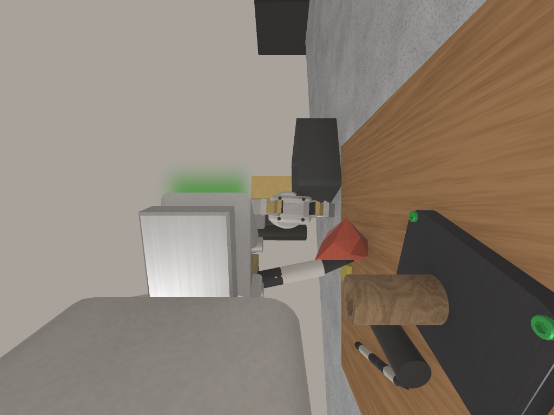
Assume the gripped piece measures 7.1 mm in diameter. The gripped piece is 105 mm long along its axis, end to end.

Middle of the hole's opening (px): [348, 298]
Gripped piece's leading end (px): [353, 260]
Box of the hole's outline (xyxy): [344, 283, 352, 314]
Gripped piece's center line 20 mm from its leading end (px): [308, 270]
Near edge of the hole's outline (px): [352, 299]
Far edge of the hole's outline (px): [344, 297]
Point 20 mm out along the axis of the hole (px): [309, 298]
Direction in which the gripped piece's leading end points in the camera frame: [0.98, -0.18, 0.08]
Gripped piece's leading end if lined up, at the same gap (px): [341, 298]
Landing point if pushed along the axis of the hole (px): [362, 260]
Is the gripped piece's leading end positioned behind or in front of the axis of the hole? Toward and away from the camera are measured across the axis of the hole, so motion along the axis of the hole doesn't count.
In front
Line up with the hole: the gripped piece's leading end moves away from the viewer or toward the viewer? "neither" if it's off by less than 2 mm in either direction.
Away
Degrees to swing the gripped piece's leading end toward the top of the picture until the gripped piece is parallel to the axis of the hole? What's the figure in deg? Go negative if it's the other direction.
-11.4
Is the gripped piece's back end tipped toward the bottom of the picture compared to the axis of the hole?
Yes
